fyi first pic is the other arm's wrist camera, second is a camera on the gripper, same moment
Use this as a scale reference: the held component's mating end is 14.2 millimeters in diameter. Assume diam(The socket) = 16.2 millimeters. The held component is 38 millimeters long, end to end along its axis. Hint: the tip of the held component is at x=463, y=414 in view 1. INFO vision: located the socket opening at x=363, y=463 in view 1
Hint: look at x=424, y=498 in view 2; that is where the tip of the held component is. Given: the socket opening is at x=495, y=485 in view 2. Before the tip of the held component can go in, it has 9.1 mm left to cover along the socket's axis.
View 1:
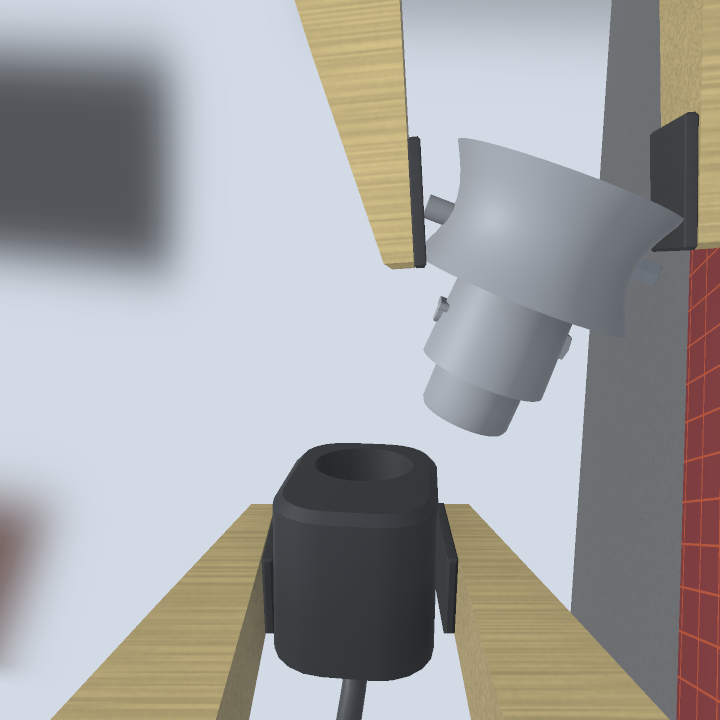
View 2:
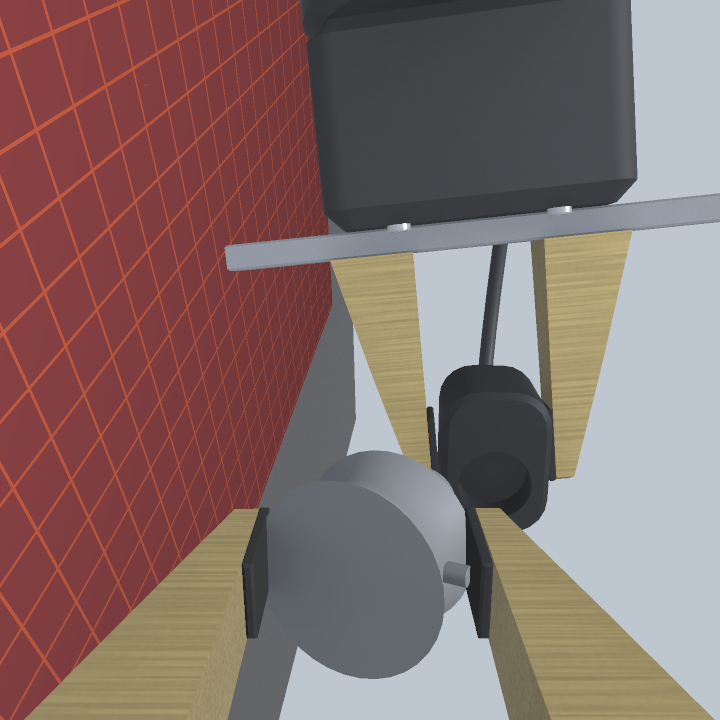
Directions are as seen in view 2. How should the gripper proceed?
Swing the held component's tail end 19.0° right and 8.1° away from the camera, pivoting on its leading end. Move the held component 16 mm right and 3 mm away from the camera. Then guide it straight in.
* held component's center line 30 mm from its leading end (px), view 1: x=542, y=235
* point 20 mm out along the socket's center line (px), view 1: x=365, y=343
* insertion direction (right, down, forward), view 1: [-0.01, 0.99, 0.17]
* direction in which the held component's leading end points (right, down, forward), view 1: [-0.34, 0.90, 0.27]
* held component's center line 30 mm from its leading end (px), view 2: x=366, y=558
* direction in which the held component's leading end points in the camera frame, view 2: [0.42, -0.16, 0.89]
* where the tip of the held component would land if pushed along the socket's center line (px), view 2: x=424, y=479
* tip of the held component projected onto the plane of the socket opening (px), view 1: x=461, y=469
